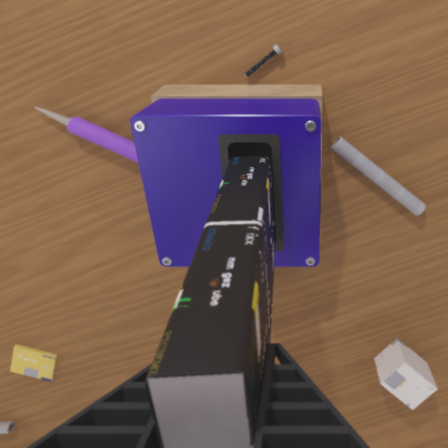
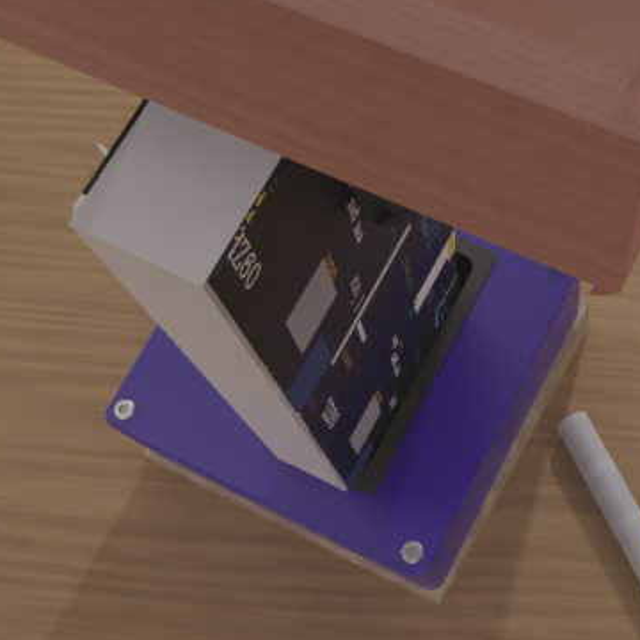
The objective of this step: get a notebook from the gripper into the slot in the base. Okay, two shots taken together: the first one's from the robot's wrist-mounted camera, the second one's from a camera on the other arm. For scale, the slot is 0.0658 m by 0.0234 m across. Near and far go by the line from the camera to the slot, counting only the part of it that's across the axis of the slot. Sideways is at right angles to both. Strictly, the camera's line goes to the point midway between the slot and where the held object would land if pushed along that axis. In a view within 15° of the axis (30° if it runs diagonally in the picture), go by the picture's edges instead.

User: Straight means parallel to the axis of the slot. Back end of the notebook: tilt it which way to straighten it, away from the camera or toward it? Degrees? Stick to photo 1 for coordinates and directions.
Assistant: Away from the camera, 3°
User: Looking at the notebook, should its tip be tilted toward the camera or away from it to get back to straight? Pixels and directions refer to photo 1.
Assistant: toward
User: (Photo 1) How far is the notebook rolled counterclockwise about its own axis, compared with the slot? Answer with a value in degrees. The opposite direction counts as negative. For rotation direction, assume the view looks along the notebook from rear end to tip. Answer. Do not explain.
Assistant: 0
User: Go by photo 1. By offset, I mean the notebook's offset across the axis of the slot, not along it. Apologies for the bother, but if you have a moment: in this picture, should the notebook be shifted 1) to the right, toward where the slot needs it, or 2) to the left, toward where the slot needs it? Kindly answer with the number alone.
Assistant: 2
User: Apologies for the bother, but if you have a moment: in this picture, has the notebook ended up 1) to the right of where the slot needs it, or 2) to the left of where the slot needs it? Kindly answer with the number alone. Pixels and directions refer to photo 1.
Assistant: 1
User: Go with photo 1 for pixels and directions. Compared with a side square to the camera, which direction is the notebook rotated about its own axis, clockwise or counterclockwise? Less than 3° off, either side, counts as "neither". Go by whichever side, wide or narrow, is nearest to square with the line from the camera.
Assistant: counterclockwise
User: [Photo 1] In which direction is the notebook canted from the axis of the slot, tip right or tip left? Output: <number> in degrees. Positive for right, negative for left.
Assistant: -3
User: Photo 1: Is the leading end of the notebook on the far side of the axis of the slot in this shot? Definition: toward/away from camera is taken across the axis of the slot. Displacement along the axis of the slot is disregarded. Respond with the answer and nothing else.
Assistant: yes
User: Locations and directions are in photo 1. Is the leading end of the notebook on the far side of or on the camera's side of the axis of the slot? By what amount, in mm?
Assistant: 6.6 mm to the far side
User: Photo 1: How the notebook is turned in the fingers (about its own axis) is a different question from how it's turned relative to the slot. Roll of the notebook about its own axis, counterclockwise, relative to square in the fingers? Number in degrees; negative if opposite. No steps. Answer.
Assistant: 0
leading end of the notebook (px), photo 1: [253, 209]
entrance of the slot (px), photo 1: [253, 197]
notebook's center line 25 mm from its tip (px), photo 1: [249, 234]
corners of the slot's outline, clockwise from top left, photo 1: [226, 142], [271, 142], [276, 244], [237, 244]
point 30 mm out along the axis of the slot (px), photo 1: [244, 227]
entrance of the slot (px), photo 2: [383, 347]
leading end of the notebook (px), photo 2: [370, 367]
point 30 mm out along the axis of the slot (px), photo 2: [362, 302]
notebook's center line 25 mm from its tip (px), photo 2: [357, 332]
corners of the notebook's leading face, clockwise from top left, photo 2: [390, 249], [462, 282], [349, 493], [273, 455]
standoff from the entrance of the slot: 1.7 mm
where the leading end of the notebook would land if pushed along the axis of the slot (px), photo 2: [371, 369]
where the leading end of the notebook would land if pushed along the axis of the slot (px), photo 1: [253, 207]
